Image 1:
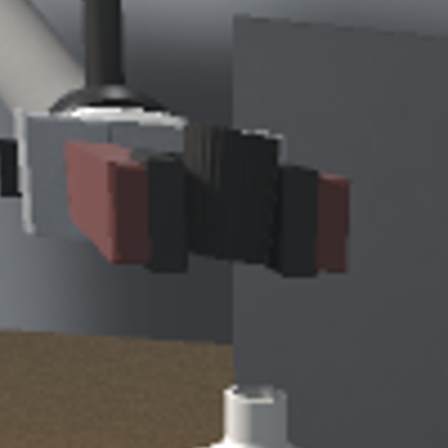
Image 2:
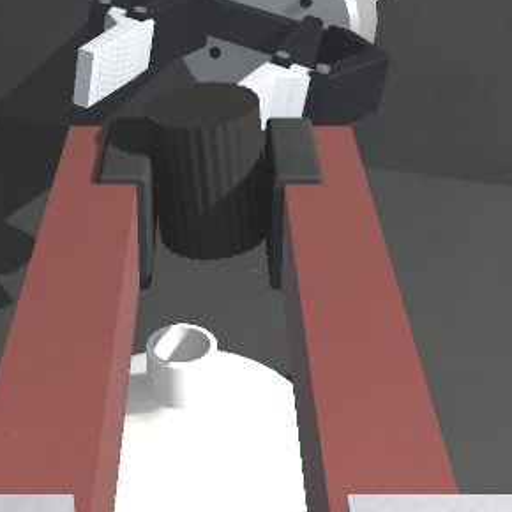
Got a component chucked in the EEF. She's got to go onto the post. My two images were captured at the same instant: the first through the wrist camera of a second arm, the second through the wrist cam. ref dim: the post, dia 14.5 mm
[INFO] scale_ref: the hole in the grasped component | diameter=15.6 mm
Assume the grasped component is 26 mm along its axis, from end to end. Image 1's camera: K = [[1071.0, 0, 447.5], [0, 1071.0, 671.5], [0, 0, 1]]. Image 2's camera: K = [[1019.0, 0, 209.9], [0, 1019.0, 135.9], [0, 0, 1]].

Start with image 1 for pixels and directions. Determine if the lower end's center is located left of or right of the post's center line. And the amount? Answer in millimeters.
8 mm left
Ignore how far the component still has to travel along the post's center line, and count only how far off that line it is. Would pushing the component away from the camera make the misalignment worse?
Yes
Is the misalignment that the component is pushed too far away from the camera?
Yes
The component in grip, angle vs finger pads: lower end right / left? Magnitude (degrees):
6 degrees left
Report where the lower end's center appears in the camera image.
(222, 254)
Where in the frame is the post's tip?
(256, 393)
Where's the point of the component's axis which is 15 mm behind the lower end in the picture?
(228, 183)
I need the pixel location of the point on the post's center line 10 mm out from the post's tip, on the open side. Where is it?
(257, 350)
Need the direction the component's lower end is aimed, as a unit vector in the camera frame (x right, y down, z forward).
[-0.18, 0.89, 0.42]
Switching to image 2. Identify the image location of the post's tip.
(181, 344)
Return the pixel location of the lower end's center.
(215, 230)
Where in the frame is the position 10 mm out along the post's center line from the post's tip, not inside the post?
(180, 303)
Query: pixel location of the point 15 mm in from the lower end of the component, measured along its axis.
(207, 158)
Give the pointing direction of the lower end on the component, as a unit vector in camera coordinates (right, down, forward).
[0.10, 0.90, 0.42]
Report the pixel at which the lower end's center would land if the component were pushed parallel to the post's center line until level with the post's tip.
(214, 360)
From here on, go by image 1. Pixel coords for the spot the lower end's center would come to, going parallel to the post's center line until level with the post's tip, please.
(223, 388)
